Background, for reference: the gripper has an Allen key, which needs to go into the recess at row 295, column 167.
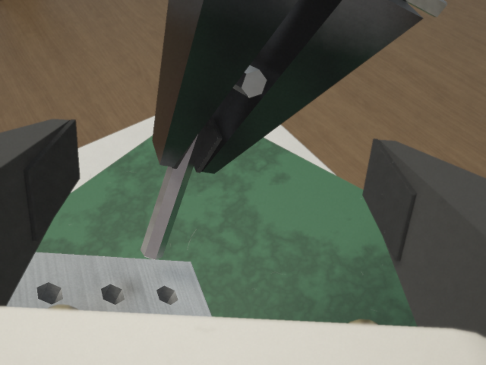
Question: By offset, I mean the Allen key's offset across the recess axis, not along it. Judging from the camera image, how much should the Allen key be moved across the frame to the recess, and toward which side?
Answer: 14.8 mm toward the right
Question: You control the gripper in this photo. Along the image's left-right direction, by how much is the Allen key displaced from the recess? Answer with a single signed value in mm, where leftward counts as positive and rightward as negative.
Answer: +14.8 mm
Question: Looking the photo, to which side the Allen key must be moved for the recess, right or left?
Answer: Right
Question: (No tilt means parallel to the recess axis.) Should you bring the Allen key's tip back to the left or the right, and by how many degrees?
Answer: The left, 11°
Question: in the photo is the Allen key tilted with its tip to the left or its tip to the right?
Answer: right
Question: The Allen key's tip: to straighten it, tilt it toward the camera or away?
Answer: Away, by 13°.
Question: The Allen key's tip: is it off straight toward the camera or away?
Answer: Toward, by 13°.
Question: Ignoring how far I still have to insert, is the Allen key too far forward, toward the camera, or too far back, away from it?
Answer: It's too far back.
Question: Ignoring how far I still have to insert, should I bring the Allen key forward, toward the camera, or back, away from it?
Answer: I should bring it forward.
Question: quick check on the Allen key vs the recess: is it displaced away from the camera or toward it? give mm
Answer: away from the camera, 4.5 mm
